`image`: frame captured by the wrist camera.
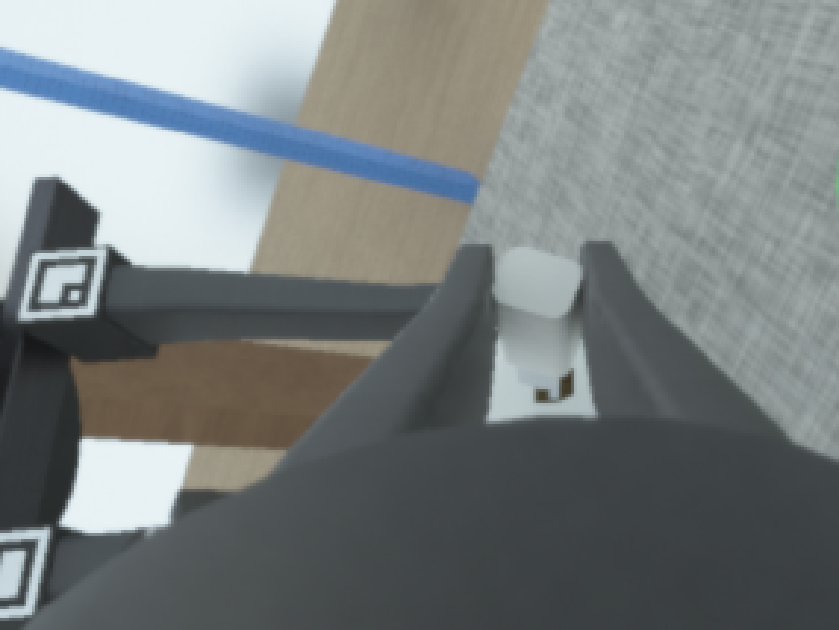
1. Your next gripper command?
Roll the held part 21° anticlockwise, as seen from its tail end. Shift the held part 1.9 mm to the right. Then slide it straight in.
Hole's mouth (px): (553, 381)
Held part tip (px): (544, 369)
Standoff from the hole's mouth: 8.0 mm
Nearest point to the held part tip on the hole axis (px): (554, 368)
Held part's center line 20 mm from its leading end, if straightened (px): (543, 330)
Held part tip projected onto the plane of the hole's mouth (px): (544, 382)
